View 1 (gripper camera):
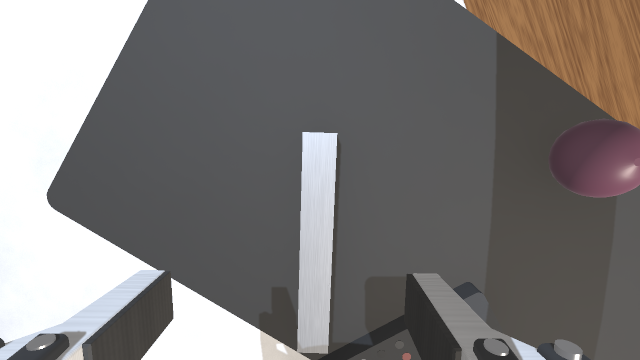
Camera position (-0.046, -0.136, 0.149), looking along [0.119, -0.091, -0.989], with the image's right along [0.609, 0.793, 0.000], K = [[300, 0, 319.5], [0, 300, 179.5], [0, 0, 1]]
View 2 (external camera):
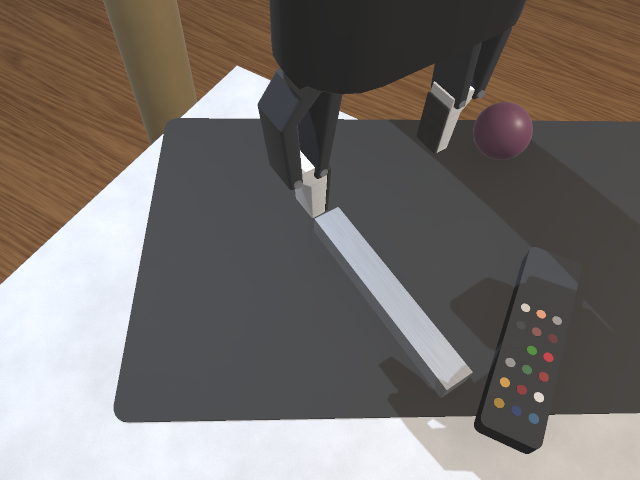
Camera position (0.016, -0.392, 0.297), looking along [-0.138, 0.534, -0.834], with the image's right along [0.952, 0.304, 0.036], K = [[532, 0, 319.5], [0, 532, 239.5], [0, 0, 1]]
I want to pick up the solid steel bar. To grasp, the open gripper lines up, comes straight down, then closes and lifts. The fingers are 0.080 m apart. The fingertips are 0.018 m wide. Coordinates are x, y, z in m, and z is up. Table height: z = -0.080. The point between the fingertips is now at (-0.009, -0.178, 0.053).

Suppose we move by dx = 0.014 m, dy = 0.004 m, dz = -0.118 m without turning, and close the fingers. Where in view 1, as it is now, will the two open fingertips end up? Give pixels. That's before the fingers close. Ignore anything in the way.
(267, 220) and (375, 221)

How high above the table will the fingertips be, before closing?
0.014 m

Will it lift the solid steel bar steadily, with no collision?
Yes
